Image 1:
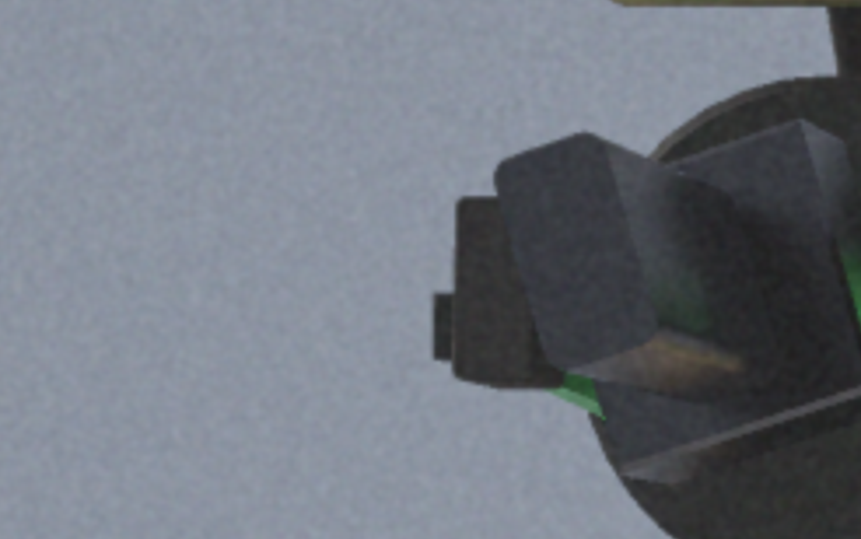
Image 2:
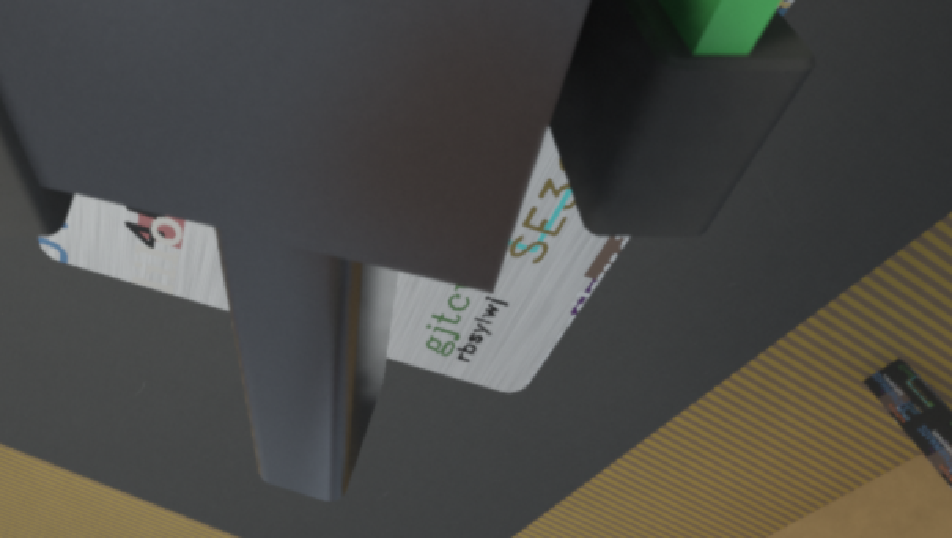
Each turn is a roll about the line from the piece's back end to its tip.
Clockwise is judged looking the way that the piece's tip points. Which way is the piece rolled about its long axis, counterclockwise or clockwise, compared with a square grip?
clockwise
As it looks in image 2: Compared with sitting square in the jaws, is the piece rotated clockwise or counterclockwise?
clockwise
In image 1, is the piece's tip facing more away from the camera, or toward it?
toward
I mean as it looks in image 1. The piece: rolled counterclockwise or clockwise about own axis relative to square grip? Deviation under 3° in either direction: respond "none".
counterclockwise
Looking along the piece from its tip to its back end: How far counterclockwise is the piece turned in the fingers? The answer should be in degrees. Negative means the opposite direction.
+19
